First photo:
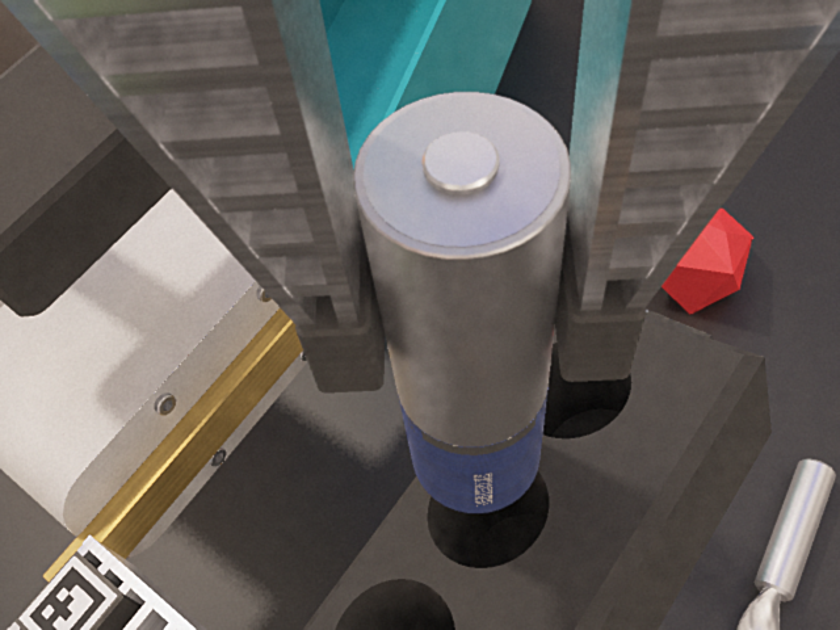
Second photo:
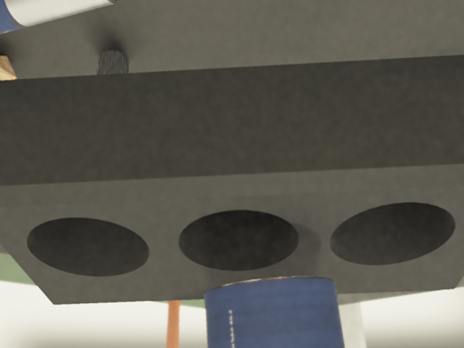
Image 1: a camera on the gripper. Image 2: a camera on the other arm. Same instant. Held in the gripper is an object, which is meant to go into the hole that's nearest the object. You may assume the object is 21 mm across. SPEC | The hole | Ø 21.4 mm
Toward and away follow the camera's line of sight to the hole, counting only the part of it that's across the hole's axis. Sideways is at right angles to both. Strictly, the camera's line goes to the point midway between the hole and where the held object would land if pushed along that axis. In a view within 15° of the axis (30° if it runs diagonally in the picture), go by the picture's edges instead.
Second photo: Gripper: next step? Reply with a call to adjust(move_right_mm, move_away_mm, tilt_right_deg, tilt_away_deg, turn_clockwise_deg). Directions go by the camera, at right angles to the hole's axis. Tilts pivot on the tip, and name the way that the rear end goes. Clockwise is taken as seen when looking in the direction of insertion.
adjust(-4.7, 2.2, -3, -17, 0)
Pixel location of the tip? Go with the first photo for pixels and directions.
(475, 452)
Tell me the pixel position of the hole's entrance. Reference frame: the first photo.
(486, 507)
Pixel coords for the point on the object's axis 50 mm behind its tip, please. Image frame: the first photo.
(466, 283)
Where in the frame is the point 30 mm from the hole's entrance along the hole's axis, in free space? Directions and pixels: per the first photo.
(428, 414)
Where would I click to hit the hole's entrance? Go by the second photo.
(238, 243)
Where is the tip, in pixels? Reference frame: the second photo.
(268, 286)
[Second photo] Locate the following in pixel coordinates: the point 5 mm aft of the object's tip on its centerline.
(272, 319)
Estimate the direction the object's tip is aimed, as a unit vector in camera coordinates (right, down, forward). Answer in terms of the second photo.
[-0.08, -0.93, 0.36]
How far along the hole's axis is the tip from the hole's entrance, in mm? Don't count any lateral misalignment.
10 mm
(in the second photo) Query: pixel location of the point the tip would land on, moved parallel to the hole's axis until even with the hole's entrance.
(265, 235)
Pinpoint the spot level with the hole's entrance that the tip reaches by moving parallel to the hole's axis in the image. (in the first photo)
(491, 479)
